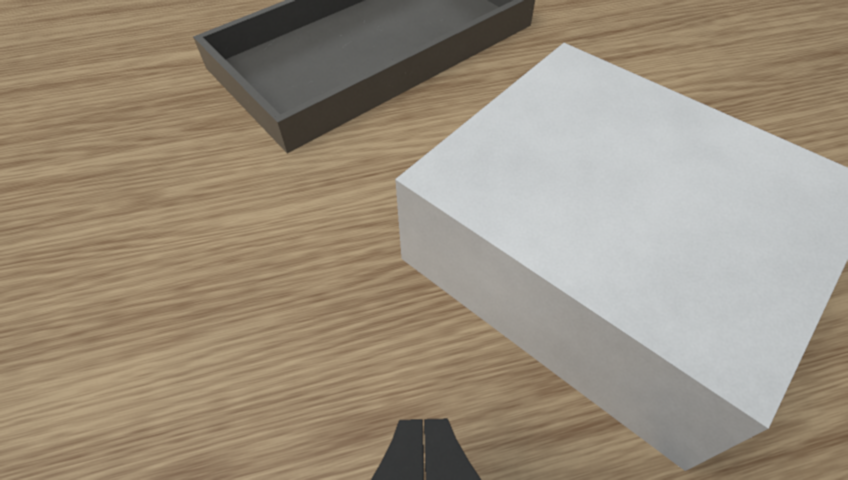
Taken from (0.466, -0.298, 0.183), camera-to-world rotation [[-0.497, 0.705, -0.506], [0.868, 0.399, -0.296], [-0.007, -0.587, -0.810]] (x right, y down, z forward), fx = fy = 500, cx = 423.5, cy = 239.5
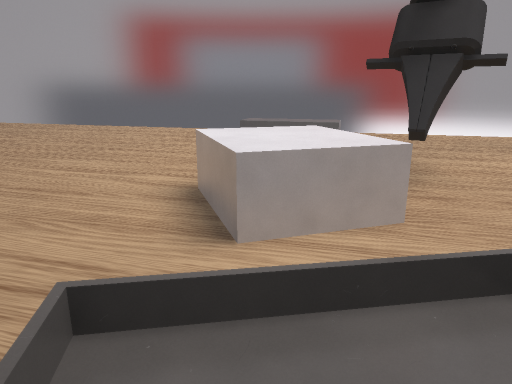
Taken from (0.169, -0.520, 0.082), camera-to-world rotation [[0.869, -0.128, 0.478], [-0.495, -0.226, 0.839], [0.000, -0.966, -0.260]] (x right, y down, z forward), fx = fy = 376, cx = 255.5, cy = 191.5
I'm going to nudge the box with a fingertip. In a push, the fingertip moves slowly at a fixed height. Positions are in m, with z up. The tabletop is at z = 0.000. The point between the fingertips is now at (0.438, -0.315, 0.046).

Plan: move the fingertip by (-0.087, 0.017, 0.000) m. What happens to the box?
It slides along with almost no turn.
